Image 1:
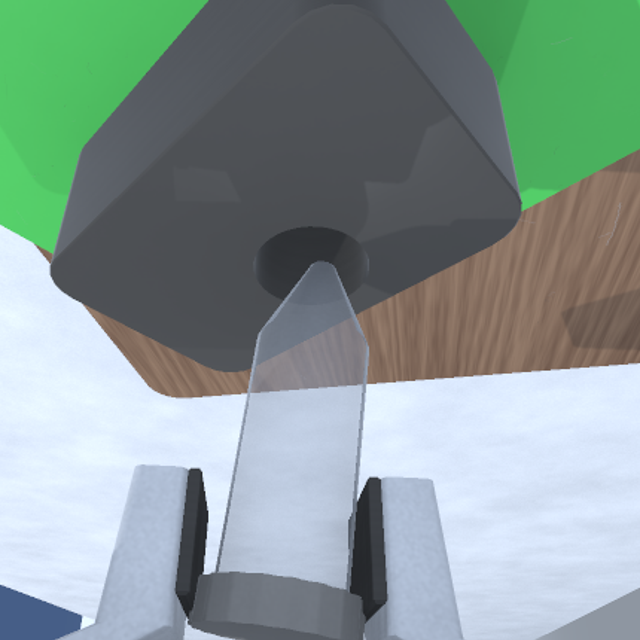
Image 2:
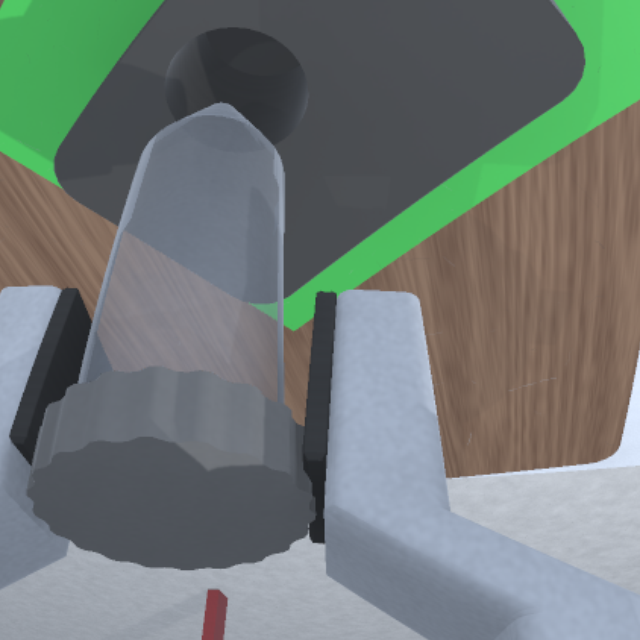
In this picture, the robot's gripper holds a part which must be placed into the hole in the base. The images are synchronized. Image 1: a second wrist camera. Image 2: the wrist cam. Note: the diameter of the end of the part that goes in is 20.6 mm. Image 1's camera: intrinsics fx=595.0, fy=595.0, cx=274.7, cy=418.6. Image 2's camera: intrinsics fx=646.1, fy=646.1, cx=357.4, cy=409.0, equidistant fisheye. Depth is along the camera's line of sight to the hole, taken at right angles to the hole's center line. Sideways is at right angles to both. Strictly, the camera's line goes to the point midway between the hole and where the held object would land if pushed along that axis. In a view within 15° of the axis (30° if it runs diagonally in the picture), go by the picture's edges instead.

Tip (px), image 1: (322, 270)
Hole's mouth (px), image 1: (311, 269)
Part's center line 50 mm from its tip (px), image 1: (291, 512)
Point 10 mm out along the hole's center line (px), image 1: (310, 308)
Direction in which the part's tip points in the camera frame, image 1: [0.14, -0.89, 0.44]
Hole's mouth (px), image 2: (235, 92)
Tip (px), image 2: (221, 116)
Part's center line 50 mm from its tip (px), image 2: (186, 349)
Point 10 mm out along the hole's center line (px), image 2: (223, 123)
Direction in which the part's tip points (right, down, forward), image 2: [-0.08, -0.81, 0.58]
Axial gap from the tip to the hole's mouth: 2.7 mm
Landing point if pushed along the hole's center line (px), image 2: (224, 108)
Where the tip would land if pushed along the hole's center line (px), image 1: (322, 259)

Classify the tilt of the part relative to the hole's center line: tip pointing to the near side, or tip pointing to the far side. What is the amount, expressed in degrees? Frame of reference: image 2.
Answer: Far side, 3°

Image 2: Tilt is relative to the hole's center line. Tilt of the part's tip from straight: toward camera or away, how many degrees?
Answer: Away, 3°

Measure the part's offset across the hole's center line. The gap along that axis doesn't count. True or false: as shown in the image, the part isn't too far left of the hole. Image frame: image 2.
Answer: False

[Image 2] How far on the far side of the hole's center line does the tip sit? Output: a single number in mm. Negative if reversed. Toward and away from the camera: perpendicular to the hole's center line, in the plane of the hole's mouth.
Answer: 3.5

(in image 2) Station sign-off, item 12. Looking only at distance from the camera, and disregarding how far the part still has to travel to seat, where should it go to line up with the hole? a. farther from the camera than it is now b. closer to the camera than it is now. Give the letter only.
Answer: b

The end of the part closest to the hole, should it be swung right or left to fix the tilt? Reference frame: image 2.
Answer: It should be swung right.

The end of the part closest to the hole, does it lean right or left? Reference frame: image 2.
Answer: It leans left.

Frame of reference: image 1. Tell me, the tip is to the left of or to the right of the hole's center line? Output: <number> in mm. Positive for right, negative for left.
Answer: 2.3

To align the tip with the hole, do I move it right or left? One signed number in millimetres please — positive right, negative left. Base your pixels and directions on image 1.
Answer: -2.3

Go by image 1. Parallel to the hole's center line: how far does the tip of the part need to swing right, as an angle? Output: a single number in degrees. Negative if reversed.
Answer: -6

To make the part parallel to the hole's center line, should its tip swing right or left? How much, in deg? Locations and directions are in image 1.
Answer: Left, 6°

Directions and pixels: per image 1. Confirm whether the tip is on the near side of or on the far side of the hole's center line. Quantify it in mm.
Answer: Near side, 2.7 mm

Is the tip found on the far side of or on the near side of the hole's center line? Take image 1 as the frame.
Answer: Near side

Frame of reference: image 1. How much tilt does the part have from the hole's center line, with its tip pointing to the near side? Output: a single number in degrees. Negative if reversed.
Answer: 0
